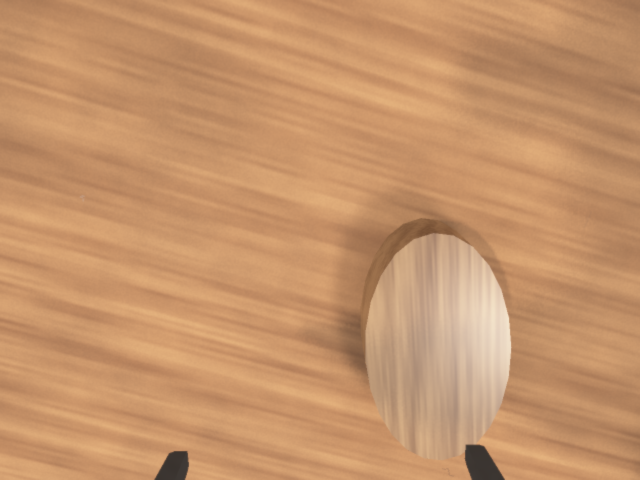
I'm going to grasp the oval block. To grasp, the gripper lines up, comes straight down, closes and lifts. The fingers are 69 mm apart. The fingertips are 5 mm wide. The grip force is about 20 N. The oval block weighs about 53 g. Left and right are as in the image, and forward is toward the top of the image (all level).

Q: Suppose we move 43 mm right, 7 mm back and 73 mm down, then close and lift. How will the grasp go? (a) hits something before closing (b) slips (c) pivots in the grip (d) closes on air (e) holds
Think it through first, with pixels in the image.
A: Open fingertips: (344, 344) and (521, 340)
Their height above the table: 12 mm
Way in: clear.
The fingers overlap it by 11 mm from their tips.
Width at the pads: 53 mm
Once gripped, the pads press on it head-on.
Weight: about 53 g
Center of mass: (431, 340), 1 mm horizontally from the middle of where it's gripped
The pads can hold that.
Answer: e
